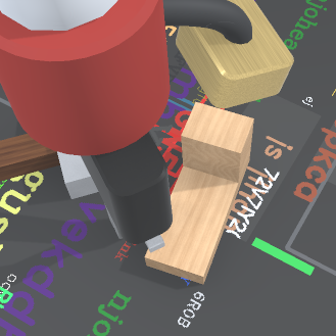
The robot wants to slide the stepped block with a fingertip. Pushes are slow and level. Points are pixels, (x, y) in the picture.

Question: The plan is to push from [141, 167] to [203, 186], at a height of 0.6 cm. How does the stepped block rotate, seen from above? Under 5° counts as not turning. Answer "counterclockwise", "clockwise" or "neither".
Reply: neither
